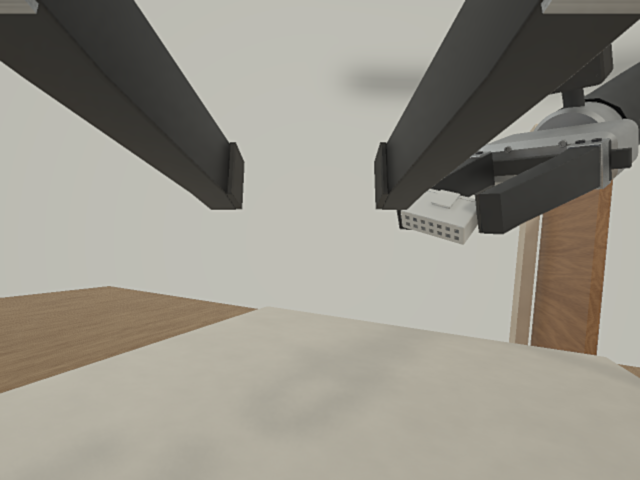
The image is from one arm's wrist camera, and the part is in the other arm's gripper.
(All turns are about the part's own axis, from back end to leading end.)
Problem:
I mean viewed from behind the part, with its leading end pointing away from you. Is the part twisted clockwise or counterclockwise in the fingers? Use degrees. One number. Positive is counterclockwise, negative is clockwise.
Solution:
16
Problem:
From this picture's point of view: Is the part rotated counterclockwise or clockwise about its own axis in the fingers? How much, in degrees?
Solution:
16° clockwise
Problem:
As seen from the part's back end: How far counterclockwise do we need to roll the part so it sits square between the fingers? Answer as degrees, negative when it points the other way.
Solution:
-16
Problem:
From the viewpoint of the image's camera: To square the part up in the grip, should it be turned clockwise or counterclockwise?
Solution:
counterclockwise
